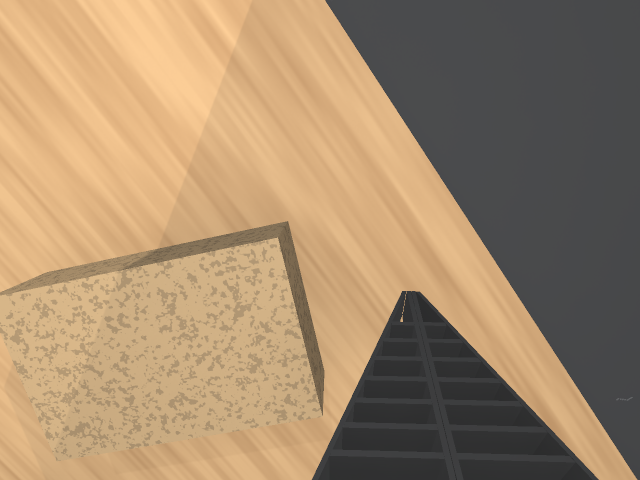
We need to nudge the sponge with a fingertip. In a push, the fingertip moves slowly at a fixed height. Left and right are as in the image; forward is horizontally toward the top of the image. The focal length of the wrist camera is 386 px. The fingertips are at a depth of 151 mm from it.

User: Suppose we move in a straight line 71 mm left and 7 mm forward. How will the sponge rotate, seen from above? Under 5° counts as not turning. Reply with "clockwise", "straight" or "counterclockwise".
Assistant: counterclockwise

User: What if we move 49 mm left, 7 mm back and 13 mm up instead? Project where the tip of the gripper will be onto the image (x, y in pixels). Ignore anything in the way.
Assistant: (278, 333)

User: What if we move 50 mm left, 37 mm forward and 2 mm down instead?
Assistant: (279, 209)
